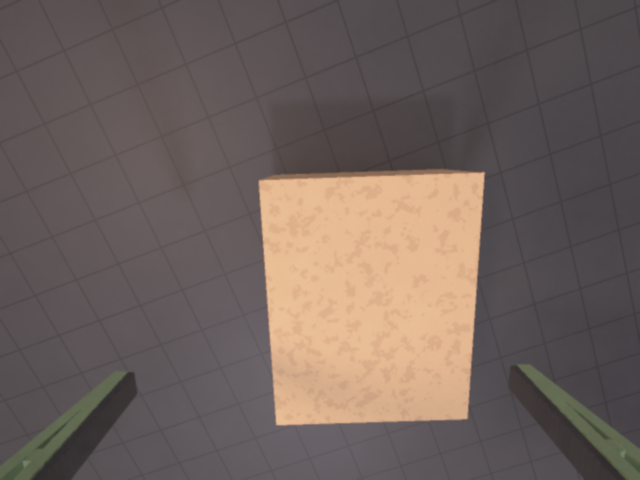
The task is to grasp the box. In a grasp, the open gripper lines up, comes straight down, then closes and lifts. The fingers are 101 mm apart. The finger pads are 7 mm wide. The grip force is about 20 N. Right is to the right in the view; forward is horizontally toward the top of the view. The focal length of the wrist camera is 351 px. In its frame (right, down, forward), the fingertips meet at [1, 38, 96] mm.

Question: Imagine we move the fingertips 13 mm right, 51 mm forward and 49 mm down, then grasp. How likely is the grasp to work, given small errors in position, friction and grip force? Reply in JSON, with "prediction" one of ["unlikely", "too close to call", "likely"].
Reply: {"prediction": "too close to call"}

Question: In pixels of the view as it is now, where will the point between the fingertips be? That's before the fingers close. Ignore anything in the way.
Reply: [356, 178]

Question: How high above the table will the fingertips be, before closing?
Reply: 21 mm

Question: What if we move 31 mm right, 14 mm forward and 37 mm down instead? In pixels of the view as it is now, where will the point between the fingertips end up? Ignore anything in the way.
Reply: [407, 284]

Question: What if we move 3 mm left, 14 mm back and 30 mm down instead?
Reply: [312, 364]
